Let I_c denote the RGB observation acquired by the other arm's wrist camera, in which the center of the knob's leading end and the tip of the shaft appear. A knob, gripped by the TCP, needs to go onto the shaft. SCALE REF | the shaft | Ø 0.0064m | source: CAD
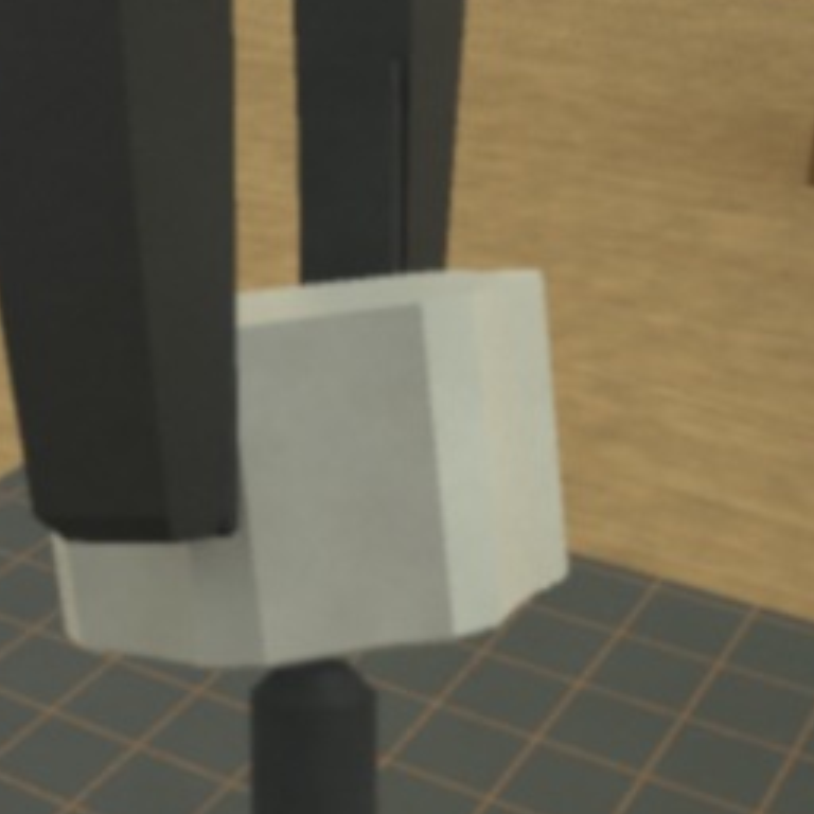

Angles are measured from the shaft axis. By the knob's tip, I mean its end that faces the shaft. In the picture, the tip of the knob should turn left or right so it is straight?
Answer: left

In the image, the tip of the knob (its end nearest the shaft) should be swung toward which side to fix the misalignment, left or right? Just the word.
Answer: left

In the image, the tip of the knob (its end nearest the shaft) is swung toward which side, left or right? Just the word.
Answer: right

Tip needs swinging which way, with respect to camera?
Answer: Toward the camera.
